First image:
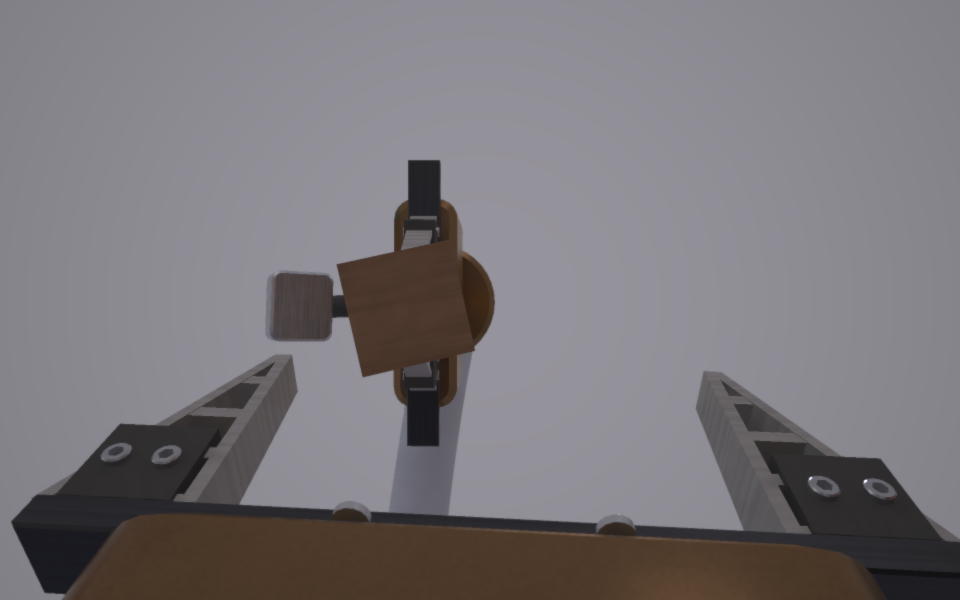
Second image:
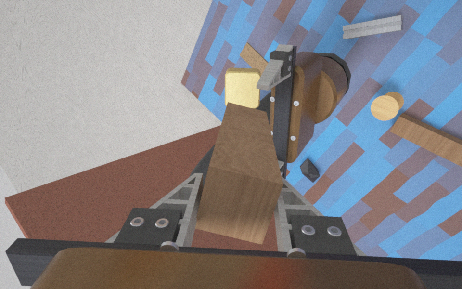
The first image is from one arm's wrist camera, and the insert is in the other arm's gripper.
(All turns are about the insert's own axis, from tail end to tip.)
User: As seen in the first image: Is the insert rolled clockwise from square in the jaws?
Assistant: no
